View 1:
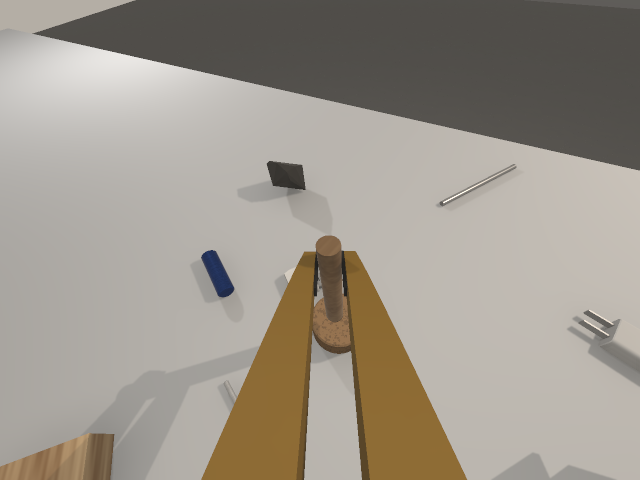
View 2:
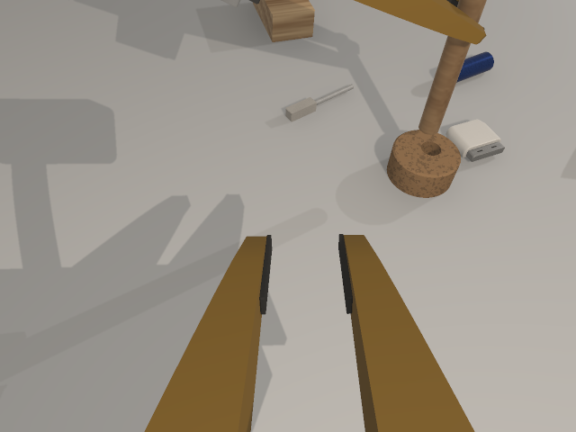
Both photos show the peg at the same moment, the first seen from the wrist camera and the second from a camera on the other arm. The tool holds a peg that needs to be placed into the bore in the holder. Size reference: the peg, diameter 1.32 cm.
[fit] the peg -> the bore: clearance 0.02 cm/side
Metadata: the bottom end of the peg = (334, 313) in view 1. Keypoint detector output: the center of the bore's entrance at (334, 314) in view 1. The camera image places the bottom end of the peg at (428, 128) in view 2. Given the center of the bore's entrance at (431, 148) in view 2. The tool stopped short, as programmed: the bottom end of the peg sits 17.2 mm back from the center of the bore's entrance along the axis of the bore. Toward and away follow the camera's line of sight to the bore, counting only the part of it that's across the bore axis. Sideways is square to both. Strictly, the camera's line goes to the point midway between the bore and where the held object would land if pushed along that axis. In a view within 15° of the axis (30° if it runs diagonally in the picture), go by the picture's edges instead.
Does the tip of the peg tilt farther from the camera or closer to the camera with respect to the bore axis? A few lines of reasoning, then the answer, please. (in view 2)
Tip at (428, 128)
50 mm back along its center line: (452, 59)
If it were straight, that would be at (452, 61)
The difference has a component of 2.1 px farther from the camera
At about 0.98 px/mm, that's 2.1 / 0.98 = 2.1 mm
Its back end leans asin(2.1 / 50) = 2° that way, so its tip points closer to the camera
Answer: closer
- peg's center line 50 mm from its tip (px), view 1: (331, 282)
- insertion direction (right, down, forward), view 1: [0.04, 0.60, 0.80]
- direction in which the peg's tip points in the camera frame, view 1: [0.08, 0.60, 0.79]
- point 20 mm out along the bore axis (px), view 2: (439, 126)
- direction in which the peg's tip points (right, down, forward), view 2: [-0.05, 0.65, 0.76]
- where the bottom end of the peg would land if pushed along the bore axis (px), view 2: (421, 147)
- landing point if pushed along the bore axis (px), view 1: (334, 321)

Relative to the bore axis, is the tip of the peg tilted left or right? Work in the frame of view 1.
right

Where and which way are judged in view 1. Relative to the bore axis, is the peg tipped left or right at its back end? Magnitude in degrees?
left, 2 degrees
